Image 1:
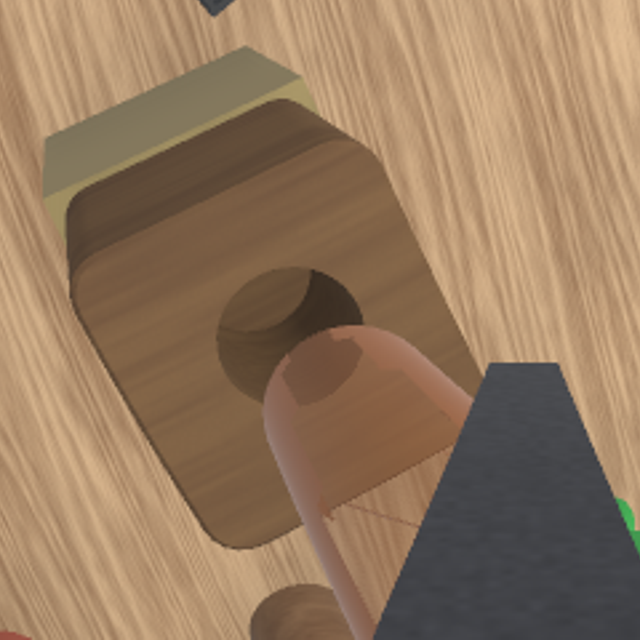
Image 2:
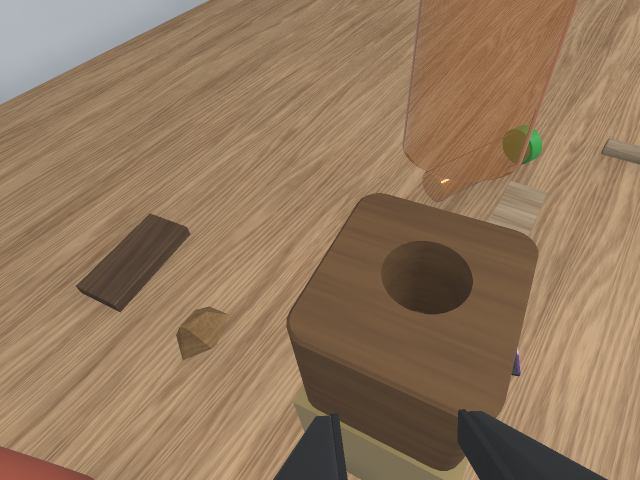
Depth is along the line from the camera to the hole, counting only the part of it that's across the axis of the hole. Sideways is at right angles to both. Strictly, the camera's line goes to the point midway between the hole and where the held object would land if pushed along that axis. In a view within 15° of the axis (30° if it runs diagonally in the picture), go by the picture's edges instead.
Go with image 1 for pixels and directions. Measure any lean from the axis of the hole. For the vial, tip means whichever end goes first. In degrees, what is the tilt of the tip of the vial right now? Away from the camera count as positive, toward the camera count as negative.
+8°

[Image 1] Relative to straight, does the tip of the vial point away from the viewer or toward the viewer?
away

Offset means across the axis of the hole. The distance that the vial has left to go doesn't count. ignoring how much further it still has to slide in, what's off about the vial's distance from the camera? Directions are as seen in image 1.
it's too close

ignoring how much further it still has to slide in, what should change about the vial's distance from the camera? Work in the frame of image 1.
make it farther
